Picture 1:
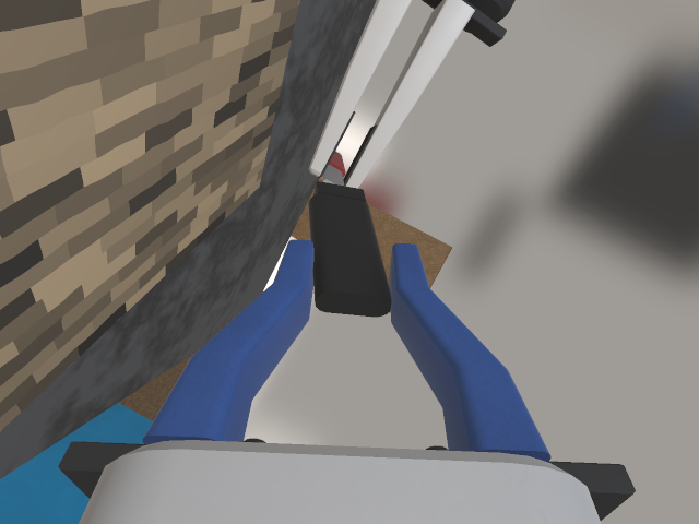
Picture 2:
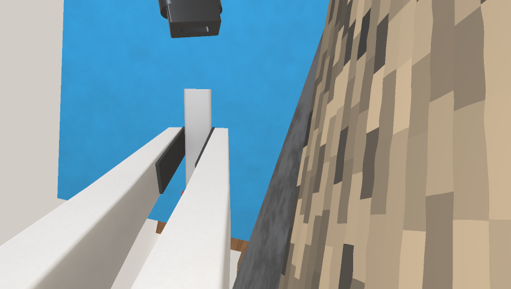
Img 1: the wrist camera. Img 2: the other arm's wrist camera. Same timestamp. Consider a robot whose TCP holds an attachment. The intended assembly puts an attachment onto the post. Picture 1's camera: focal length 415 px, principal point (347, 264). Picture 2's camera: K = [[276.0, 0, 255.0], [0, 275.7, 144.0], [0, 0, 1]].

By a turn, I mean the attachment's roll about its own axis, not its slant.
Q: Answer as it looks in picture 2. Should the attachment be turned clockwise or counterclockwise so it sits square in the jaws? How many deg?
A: clockwise, 14 deg
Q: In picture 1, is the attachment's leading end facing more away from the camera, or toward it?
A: away
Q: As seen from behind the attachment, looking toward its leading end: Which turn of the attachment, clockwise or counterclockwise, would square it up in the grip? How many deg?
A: counterclockwise, 14 deg
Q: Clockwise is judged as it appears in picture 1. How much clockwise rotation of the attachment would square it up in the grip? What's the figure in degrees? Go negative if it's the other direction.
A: -14
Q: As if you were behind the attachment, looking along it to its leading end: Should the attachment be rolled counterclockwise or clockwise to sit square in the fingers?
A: counterclockwise
